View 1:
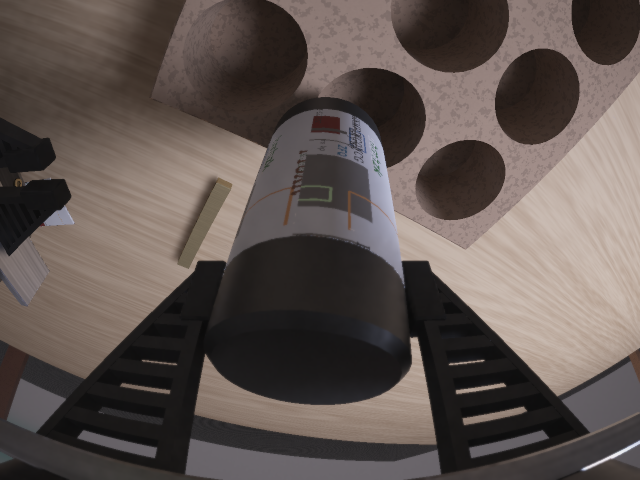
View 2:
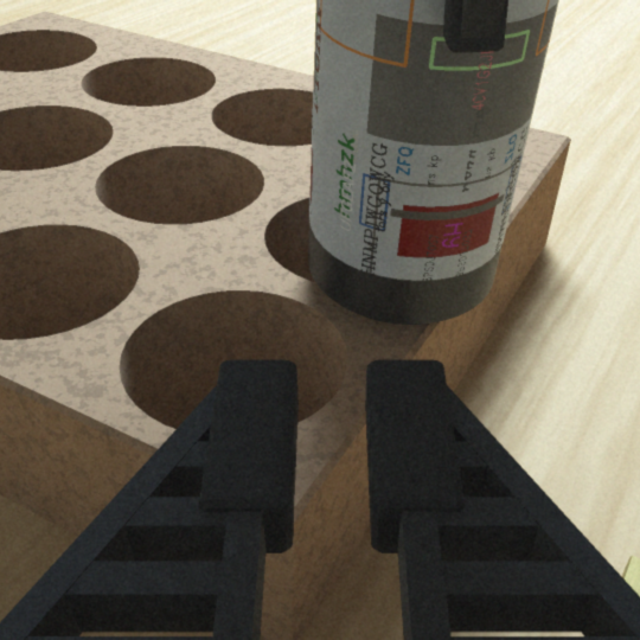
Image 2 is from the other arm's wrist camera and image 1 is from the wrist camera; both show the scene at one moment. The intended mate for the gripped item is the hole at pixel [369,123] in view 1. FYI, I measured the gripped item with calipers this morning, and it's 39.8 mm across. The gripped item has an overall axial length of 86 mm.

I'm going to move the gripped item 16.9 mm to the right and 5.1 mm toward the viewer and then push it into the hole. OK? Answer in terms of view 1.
No. Tilt the gripped item's back end 4 degrees to the right, pivoting on its leading end. Then make that move, and slide it straight in.
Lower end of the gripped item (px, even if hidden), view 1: (326, 145)
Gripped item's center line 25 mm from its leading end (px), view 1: (323, 183)
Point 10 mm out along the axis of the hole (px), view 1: (373, 135)
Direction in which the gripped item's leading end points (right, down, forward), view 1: [0.08, -0.71, 0.70]
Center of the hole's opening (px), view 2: (355, 236)
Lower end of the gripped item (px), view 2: (400, 269)
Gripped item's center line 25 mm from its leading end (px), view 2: (413, 168)
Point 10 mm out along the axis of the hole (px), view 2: (358, 198)
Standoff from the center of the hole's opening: 1.5 mm
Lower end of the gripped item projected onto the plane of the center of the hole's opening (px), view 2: (399, 274)
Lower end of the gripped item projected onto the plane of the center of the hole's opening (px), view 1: (326, 143)
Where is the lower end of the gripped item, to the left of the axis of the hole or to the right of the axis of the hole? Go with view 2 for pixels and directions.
Right
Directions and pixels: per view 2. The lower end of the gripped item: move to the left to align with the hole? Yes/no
Yes
